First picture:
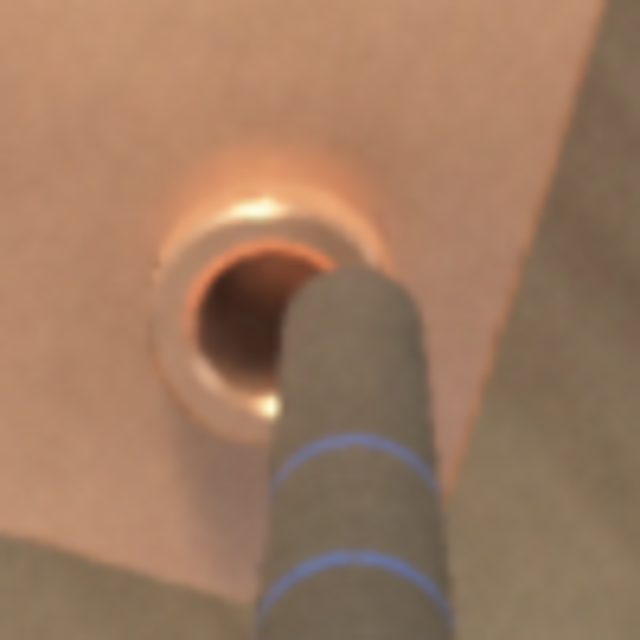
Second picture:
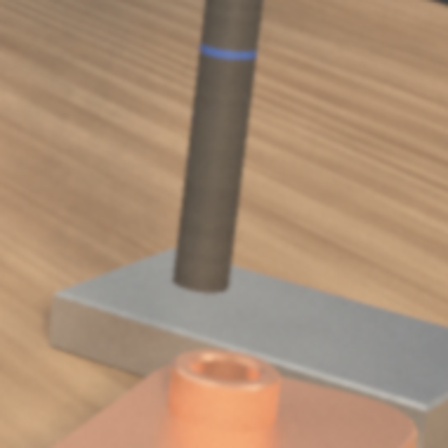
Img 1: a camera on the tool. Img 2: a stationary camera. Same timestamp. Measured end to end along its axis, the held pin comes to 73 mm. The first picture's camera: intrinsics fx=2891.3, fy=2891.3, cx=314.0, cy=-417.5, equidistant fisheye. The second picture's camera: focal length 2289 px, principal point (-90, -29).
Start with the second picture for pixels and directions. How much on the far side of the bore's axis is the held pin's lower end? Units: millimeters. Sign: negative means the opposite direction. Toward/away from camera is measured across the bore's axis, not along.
-2
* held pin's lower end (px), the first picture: (353, 334)
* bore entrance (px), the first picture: (272, 328)
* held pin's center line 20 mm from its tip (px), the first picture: (354, 467)
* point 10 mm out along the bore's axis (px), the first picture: (269, 383)
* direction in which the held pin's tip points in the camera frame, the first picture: [0.01, 0.01, 1.00]
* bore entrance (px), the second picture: (226, 366)
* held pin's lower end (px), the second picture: (200, 283)
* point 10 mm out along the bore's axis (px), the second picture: (235, 281)
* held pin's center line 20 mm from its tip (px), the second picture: (221, 108)
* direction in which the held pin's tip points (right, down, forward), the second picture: [-0.09, 0.98, 0.19]
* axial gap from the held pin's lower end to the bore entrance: 10 mm
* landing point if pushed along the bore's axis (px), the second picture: (191, 368)
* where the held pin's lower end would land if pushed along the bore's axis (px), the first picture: (350, 282)
